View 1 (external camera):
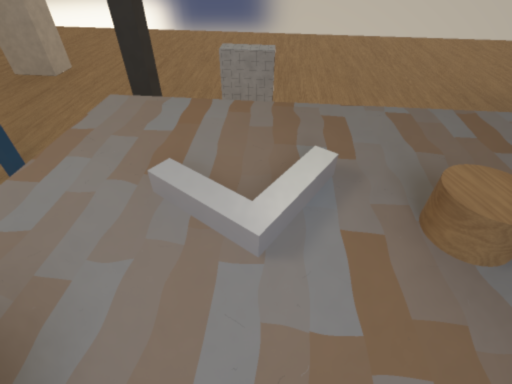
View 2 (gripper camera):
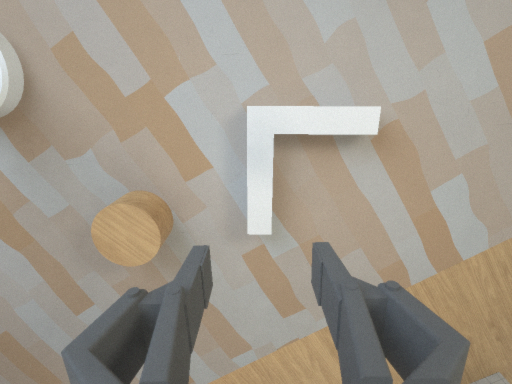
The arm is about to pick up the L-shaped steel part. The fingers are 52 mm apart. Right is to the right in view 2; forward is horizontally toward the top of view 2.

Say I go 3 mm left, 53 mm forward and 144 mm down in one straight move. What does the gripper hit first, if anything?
The L-shaped steel part
